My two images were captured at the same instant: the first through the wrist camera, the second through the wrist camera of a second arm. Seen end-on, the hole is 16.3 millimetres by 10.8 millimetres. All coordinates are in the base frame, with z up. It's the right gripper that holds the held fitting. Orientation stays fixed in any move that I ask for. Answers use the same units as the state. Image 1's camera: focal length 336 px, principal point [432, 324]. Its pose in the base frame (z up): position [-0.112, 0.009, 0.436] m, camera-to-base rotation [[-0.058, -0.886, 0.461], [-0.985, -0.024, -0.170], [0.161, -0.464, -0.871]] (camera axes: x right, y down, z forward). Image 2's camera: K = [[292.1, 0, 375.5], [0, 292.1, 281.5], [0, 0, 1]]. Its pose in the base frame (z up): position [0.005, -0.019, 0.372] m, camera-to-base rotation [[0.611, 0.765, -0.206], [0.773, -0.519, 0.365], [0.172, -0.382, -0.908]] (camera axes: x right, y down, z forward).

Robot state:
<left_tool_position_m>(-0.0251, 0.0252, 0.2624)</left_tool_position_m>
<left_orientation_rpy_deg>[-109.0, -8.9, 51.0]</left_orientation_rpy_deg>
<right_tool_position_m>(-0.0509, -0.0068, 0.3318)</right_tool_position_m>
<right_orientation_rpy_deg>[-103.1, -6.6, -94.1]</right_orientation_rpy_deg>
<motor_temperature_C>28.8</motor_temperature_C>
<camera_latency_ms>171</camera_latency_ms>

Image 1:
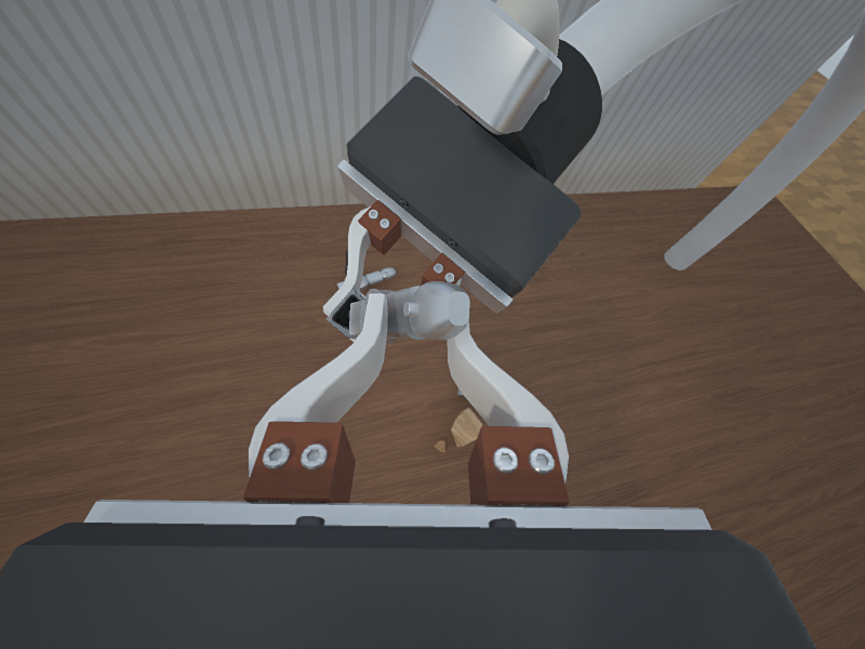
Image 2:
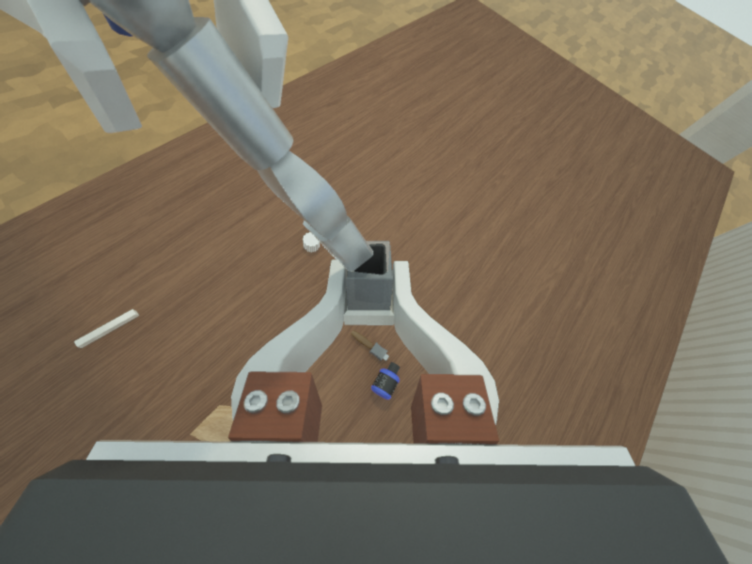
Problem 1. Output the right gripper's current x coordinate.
-0.0509
